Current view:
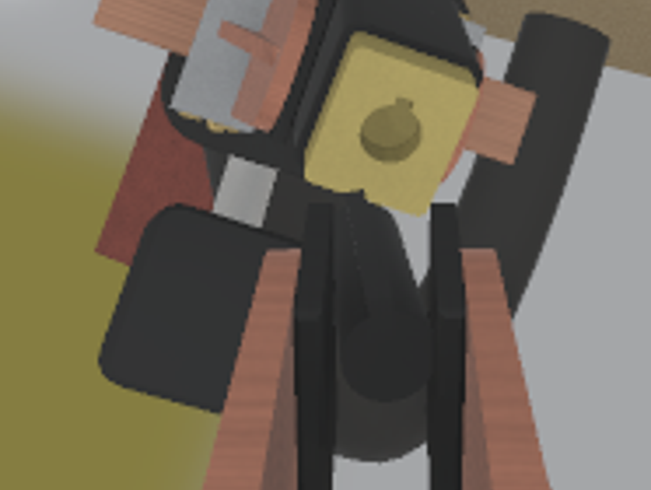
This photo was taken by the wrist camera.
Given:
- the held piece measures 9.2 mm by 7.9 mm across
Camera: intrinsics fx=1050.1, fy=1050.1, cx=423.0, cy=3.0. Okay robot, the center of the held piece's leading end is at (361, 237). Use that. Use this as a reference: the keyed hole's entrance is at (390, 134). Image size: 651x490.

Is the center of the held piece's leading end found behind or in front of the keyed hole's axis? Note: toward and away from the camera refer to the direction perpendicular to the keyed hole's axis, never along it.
In front
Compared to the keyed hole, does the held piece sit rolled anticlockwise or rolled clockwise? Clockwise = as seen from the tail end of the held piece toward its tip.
Anticlockwise
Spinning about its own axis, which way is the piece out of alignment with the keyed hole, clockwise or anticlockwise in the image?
It's out anticlockwise.
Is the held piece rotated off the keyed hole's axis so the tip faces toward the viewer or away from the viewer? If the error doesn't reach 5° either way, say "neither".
Away
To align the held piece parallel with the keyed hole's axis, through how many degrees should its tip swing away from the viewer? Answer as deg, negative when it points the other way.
-7.1
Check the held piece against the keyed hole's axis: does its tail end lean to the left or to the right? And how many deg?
Right, 3.9°
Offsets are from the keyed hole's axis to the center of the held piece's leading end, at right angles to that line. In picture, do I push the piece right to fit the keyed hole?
Yes
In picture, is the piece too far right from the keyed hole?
No
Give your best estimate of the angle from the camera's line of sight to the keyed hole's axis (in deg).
24.9°
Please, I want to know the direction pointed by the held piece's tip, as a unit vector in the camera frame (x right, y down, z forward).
[-0.15, -0.17, 0.97]
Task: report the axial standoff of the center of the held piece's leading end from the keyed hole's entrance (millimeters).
29.4 mm
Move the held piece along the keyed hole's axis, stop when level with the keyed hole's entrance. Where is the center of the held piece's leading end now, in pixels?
(354, 122)
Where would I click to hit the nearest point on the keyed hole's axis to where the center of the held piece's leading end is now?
(407, 251)
